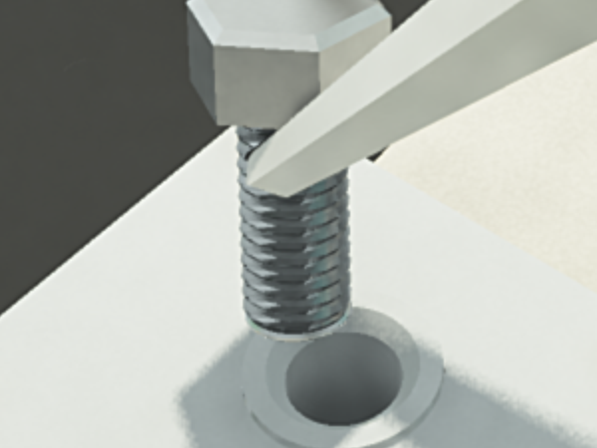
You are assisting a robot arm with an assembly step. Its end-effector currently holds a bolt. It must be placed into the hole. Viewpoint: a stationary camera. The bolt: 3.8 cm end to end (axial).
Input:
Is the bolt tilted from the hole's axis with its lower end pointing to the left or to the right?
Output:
Left

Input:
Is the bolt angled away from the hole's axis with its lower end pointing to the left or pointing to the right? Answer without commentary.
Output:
Left

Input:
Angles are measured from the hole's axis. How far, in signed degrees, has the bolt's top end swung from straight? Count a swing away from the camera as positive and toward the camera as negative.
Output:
+17°

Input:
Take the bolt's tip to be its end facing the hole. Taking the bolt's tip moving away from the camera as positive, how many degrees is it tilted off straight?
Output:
-17°

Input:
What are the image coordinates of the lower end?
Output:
[297, 314]

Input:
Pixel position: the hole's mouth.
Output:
[342, 366]

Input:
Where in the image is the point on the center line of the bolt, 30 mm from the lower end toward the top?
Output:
[289, 66]

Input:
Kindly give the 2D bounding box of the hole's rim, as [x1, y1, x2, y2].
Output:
[283, 320, 401, 414]

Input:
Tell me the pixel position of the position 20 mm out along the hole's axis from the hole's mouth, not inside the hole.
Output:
[331, 244]

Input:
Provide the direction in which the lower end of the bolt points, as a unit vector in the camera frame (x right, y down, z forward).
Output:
[-0.02, 0.94, 0.35]

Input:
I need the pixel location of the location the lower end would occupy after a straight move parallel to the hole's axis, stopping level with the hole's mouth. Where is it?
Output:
[303, 366]
